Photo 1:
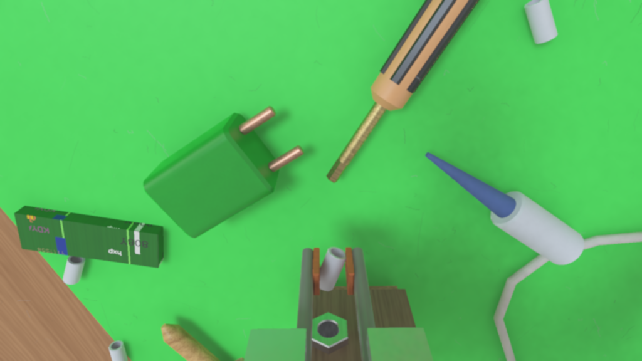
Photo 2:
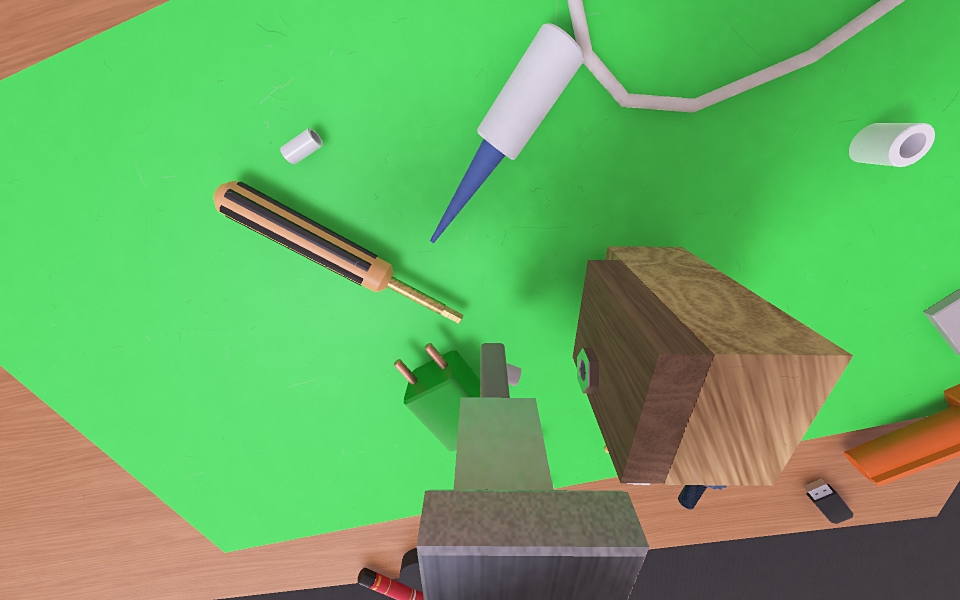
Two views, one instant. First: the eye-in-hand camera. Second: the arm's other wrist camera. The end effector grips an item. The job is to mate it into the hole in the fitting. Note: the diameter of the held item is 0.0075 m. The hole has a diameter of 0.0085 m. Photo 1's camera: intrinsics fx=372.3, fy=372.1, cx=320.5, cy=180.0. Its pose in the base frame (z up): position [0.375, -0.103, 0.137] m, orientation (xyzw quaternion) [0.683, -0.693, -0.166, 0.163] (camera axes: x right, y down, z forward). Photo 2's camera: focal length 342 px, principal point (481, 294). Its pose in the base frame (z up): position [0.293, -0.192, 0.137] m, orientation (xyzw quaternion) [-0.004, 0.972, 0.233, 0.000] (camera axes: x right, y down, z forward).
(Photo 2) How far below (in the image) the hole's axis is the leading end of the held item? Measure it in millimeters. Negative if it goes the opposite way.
2.6
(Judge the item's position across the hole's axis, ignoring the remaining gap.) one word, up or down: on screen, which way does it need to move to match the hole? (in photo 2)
up
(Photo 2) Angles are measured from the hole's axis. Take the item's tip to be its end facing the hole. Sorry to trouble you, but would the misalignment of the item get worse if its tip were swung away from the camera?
Yes
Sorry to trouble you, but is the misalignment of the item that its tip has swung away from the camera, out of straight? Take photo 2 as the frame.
Yes
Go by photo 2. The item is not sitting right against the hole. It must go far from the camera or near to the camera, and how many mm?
Far from the camera, by 0.8 mm.
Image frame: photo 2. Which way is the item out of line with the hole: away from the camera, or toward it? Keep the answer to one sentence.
It is out of line toward the camera.
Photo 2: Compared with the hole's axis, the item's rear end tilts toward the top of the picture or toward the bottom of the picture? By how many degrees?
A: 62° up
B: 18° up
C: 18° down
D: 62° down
B
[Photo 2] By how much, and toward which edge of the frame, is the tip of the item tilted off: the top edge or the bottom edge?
18° toward the bottom edge
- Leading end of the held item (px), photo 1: (324, 283)
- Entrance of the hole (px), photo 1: (328, 328)
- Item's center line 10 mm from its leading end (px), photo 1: (333, 262)
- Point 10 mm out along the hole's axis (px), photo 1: (328, 310)
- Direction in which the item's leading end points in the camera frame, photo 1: [-0.34, 0.87, 0.36]
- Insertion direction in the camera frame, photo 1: [0.01, 0.89, 0.45]
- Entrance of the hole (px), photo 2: (582, 370)
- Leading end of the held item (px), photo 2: (517, 376)
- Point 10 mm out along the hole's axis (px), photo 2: (557, 370)
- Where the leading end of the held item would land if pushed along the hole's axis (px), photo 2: (583, 377)
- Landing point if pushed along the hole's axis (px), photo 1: (324, 333)
